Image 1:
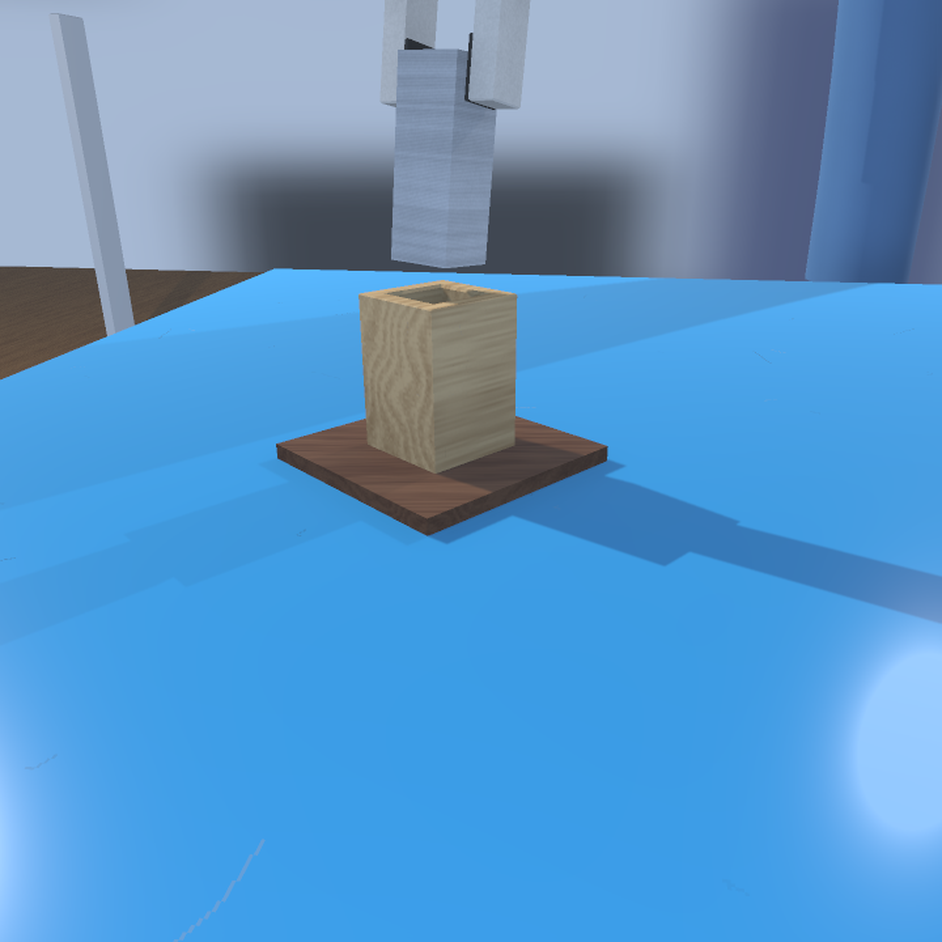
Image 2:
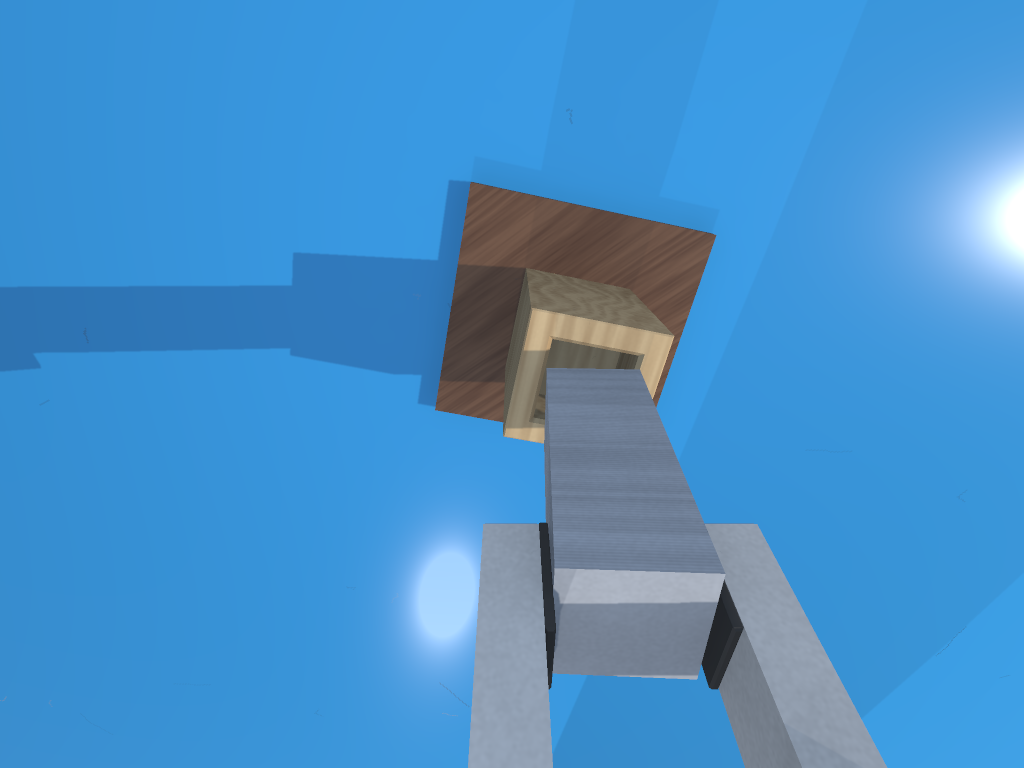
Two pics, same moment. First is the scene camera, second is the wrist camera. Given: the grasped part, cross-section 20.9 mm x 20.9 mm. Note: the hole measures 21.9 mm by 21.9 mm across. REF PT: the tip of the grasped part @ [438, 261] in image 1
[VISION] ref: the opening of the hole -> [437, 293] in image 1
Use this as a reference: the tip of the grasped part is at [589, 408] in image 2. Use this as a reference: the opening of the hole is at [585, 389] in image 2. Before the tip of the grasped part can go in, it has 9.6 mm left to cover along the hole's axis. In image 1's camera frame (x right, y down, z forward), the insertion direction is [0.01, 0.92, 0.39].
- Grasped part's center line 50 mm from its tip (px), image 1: [448, 85]
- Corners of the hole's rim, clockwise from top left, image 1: [388, 293], [440, 284], [486, 293], [433, 303]
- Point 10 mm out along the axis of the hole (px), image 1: [436, 260]
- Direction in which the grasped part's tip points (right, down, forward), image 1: [-0.07, 0.93, 0.36]
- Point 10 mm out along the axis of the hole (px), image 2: [590, 406]
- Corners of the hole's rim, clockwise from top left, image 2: [552, 340], [639, 357], [615, 433], [533, 419]
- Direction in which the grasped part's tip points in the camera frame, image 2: [0.04, -0.46, 0.89]
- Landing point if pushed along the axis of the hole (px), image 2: [584, 392]
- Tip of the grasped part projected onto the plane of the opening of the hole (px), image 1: [439, 293]
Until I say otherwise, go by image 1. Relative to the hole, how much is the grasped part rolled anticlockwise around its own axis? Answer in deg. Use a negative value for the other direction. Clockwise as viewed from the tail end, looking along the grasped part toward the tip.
+11.3
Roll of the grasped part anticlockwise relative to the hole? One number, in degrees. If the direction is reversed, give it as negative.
+11.3
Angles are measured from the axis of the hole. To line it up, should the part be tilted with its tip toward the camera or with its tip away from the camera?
Tilt it 1.7° with its tip away from the camera.
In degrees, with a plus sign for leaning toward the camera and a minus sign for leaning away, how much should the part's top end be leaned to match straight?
+1.7°
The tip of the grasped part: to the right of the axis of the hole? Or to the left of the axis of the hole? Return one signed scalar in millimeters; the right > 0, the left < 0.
+0.6
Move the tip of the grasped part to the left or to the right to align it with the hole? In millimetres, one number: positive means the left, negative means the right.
+0.6
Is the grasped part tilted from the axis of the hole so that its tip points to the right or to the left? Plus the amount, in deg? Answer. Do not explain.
Left, 4.3°
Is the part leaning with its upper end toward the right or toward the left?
Its upper end is leaning toward the right.
